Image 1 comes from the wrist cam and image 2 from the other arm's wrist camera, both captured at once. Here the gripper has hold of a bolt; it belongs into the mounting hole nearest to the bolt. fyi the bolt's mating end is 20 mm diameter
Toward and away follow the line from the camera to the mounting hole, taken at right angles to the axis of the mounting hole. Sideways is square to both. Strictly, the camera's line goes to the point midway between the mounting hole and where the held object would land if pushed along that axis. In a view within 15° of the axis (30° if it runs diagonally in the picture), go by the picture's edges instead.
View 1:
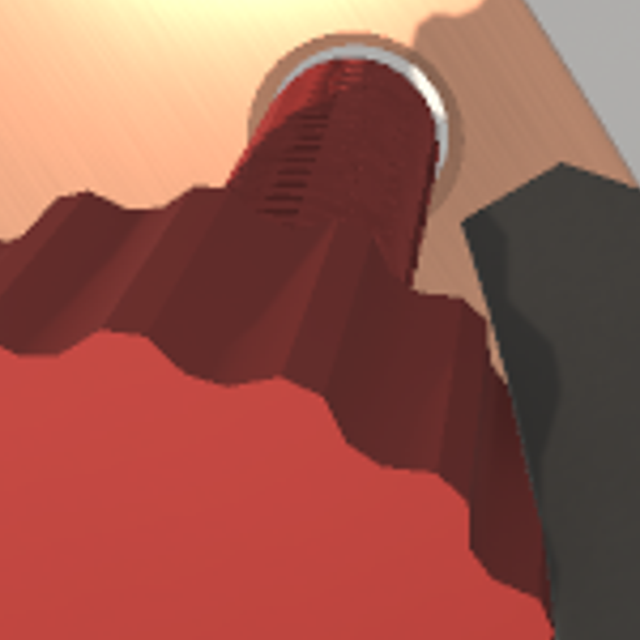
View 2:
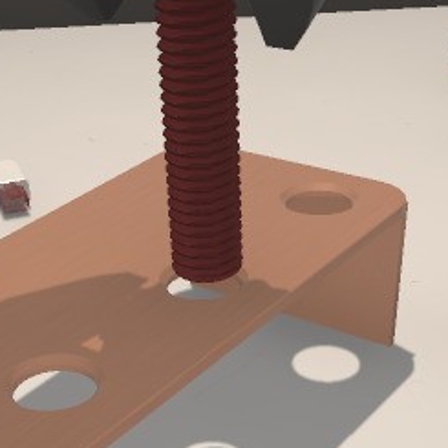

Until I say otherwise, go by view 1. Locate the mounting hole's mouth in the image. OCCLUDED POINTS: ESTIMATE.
x=354, y=139
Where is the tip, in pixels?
x=353, y=139
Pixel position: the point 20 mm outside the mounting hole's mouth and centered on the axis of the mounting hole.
x=327, y=194
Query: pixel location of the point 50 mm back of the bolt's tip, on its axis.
x=278, y=332
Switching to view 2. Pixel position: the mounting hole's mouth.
x=203, y=277
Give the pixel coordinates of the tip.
x=207, y=266
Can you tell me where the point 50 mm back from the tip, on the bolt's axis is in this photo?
x=199, y=90
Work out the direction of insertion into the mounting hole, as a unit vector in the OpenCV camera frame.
[0.07, 0.81, 0.58]
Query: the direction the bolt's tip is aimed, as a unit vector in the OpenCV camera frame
[0.10, 0.79, 0.60]
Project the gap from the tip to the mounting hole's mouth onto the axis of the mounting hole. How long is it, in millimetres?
3.4 mm
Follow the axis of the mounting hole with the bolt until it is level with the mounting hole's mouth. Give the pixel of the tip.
x=207, y=277
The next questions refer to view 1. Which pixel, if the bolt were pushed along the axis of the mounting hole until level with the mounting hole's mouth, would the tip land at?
x=357, y=130
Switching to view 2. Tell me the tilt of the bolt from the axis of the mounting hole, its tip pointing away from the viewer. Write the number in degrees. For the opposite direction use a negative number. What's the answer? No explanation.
2
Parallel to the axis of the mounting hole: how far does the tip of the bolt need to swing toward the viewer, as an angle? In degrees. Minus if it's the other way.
2
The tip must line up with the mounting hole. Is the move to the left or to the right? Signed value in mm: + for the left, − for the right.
1.1
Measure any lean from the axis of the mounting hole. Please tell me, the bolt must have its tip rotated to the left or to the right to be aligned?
To the left.
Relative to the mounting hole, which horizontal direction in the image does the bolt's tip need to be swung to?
Left
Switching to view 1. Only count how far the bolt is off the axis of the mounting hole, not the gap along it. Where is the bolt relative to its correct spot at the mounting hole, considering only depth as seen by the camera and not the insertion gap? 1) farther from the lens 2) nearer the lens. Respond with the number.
2
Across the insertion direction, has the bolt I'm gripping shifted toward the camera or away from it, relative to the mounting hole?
It has shifted toward the camera.
